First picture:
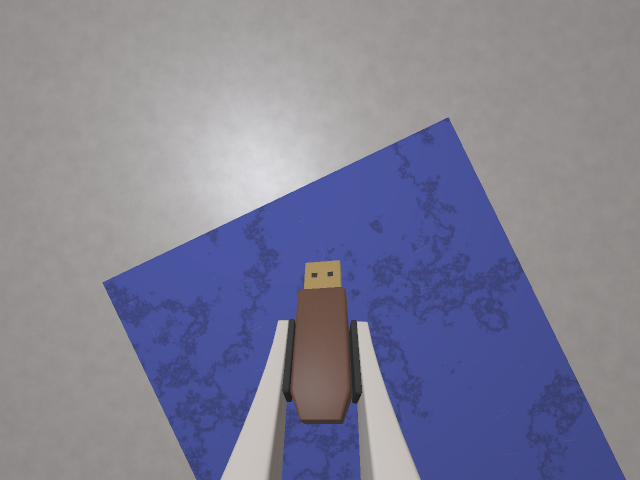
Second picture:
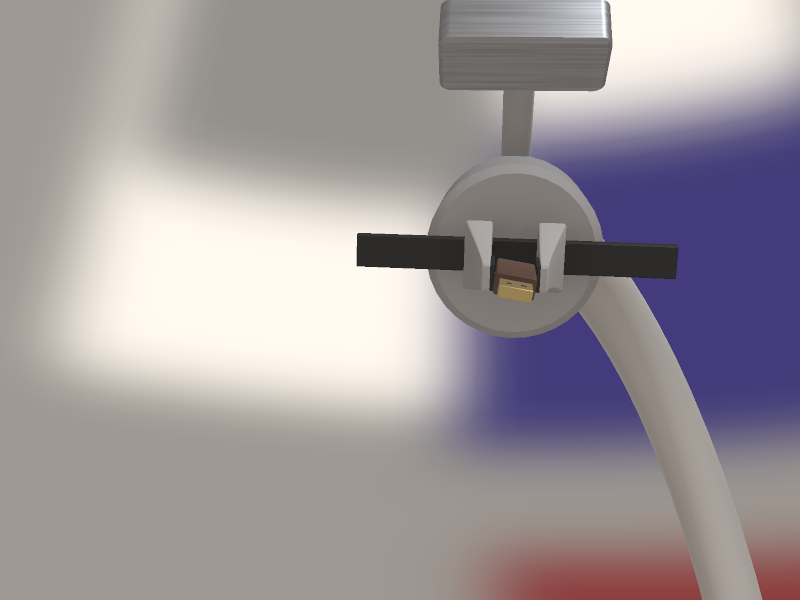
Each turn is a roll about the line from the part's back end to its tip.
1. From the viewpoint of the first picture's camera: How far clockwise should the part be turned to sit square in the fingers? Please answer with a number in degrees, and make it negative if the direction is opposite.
8.3

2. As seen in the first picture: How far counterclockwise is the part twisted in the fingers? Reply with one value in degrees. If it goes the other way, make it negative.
8.3

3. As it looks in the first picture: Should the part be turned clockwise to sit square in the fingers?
yes

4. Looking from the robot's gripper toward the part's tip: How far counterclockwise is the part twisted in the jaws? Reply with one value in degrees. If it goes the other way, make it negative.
8.3
